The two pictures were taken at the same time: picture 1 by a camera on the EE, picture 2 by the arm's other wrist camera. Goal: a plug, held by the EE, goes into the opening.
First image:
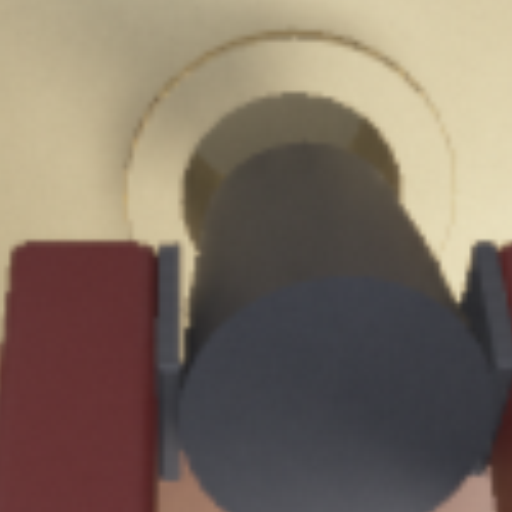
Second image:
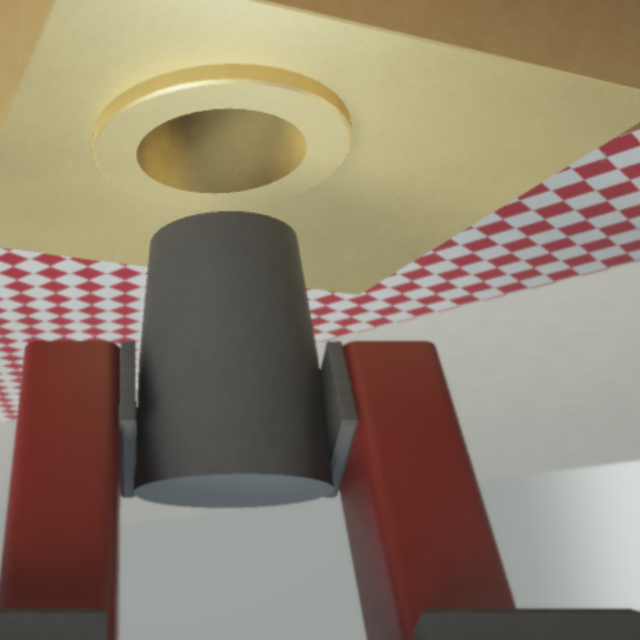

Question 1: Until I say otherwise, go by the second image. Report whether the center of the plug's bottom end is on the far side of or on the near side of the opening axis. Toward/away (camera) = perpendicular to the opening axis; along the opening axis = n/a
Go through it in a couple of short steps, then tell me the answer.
The second image: leading end at [223, 244], opening at [221, 154]
The first image: leading end at [303, 237], opening at [292, 198]
Let g be the gap along the axis, d the offset away from the second image's camera, and s the offset to the right in the second image
s ≈ -0.2 mm
In the second image it looks 13.7 mm out along the axis: 0.87 g + 0.49 d = 13.7
In the first image it looks 4.4 mm out along the axis: 0.38 g - 0.92 d - 0.1 s = 4.4
Solving: g = 15.0 mm, d = 1.4 mm
Answer: Far side
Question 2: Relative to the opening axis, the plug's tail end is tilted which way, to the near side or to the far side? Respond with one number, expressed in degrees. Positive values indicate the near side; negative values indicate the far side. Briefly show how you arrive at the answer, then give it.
If it were straight, the plug would be seen about 66° from end-on
It's seen about 65° from end-on
Its tail end leans 66 - 65 = 1° to the near side, so its leading end points to the far side
Answer: 1
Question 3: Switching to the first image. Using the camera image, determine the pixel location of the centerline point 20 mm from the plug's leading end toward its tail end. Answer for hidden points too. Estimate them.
[319, 322]
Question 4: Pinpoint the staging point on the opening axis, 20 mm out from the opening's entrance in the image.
[305, 268]
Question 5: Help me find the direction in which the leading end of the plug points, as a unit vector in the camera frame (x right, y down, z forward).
[0.00, -0.38, 0.93]
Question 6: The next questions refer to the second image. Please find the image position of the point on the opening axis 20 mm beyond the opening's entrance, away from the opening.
[225, 271]
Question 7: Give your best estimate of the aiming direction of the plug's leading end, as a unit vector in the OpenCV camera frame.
[0.00, -0.93, 0.36]
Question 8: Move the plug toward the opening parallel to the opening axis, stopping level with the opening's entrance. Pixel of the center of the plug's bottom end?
[219, 158]
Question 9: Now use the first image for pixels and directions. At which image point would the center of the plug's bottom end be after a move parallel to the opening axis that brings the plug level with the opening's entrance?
[293, 188]
